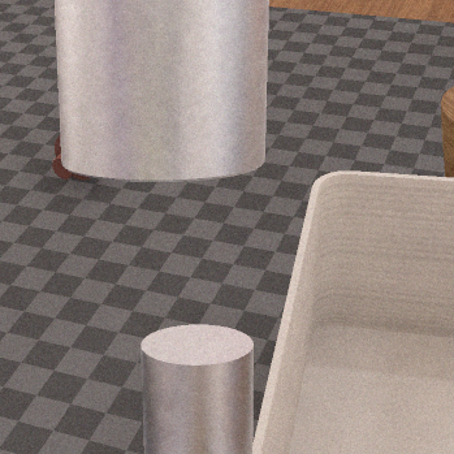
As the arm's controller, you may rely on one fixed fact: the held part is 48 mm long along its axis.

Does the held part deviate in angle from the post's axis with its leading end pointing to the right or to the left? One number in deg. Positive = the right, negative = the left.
-0.7
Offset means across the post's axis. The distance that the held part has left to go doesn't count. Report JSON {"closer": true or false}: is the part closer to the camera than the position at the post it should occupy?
{"closer": true}
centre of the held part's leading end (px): (162, 162)
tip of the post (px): (196, 343)
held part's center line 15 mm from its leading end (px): (161, 26)
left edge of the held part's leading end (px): (62, 163)
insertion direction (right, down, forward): [0.03, 0.94, 0.33]
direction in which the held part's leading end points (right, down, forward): [0.02, 0.94, 0.33]
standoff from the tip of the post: 26.0 mm
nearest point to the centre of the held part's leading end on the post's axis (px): (194, 147)
